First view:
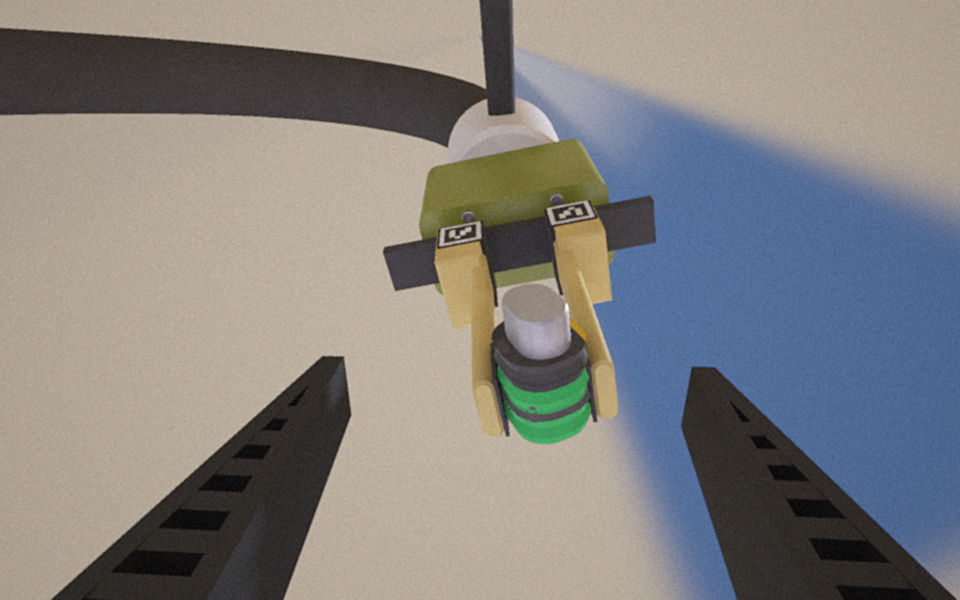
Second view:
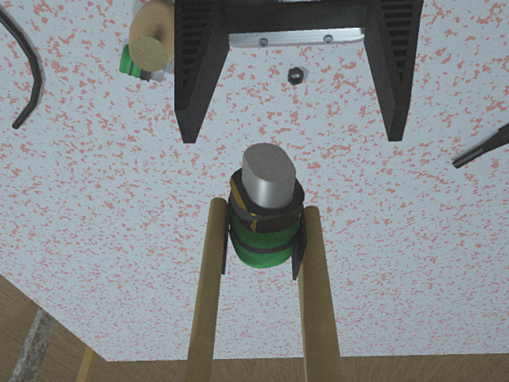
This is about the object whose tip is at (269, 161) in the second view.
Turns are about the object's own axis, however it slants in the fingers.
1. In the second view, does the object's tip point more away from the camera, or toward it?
toward
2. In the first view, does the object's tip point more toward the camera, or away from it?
toward
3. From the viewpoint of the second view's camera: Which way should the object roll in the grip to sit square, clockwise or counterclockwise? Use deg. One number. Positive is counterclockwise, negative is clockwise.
-20
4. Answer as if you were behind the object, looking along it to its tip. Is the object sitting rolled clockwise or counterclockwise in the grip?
clockwise
